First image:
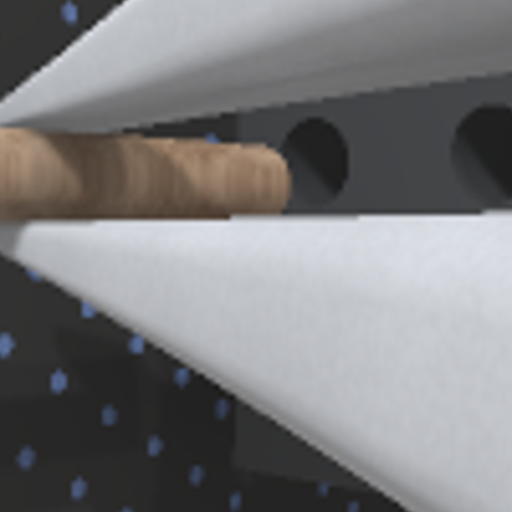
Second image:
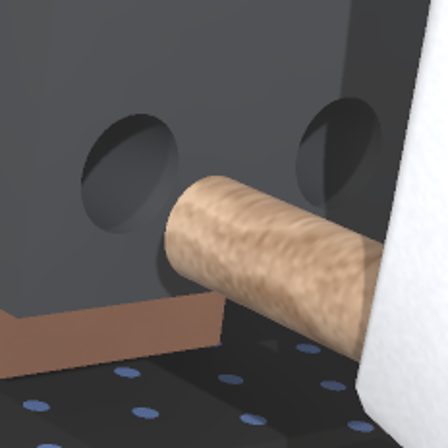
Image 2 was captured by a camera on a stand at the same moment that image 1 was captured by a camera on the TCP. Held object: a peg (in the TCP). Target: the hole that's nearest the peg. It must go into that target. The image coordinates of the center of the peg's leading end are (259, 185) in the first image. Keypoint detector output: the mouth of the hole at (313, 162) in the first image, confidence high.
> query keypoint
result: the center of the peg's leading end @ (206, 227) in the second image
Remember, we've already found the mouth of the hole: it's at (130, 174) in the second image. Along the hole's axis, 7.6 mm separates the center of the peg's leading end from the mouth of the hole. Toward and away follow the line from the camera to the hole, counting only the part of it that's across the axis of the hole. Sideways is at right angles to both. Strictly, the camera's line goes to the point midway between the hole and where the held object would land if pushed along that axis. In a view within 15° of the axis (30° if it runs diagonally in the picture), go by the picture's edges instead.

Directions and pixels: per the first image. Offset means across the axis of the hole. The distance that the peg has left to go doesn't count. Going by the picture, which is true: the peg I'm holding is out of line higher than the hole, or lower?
lower

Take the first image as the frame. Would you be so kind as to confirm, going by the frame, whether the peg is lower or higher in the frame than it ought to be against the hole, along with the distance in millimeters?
Lower, 3 mm

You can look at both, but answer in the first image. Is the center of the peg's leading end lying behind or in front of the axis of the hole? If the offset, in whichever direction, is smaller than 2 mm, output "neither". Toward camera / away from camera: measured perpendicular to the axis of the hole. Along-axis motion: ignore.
behind

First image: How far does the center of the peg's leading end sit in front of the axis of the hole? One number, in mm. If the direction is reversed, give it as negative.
-3
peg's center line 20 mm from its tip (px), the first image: (150, 180)
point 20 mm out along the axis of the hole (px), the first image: (213, 155)
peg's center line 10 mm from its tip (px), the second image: (283, 263)
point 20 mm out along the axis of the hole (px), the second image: (281, 242)
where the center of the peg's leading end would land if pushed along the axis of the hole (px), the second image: (151, 202)
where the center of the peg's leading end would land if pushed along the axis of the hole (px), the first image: (295, 187)

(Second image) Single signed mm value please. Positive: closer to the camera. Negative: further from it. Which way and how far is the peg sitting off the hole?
-4
